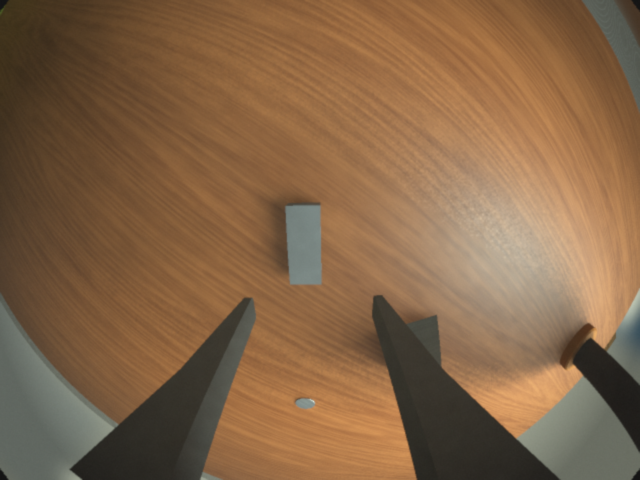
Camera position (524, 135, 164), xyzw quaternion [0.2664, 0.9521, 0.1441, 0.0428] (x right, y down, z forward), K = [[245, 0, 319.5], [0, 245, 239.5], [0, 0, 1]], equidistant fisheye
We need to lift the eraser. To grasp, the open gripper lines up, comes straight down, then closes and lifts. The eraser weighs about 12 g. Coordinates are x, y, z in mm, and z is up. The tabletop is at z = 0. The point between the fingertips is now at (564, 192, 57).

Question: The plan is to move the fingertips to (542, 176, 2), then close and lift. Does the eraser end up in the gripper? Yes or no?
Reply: Yes

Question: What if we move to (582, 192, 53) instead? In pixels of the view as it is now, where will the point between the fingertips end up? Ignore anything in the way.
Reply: (285, 317)

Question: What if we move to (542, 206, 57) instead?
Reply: (362, 308)

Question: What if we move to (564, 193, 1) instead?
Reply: (316, 266)

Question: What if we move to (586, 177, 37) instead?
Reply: (269, 285)
